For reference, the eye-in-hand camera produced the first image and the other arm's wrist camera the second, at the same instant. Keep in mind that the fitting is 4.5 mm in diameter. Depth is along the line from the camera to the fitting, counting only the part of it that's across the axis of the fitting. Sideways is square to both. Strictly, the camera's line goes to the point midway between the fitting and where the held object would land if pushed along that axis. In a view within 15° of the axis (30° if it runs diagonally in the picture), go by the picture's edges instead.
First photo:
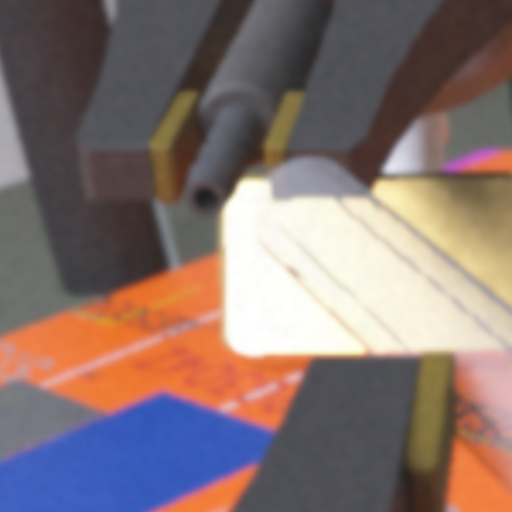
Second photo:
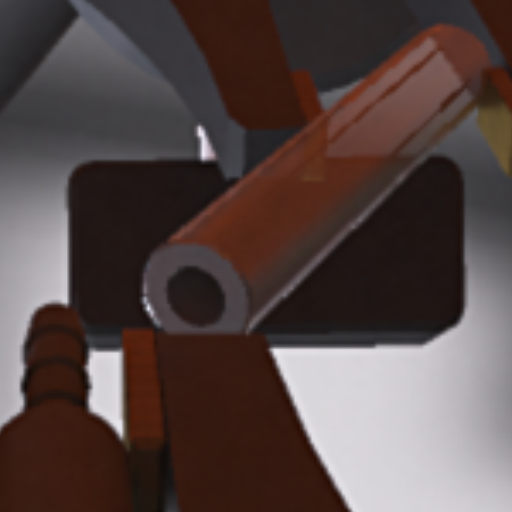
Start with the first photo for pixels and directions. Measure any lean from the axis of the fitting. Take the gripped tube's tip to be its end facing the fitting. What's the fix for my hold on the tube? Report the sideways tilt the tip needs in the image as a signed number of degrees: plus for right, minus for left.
27°

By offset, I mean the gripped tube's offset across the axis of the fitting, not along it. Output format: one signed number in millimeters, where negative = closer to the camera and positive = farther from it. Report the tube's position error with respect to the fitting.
-8.1

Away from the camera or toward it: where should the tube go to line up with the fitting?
Away from it

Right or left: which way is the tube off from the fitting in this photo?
It's off to the right.

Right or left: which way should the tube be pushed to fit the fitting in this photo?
It should be pushed to the left.
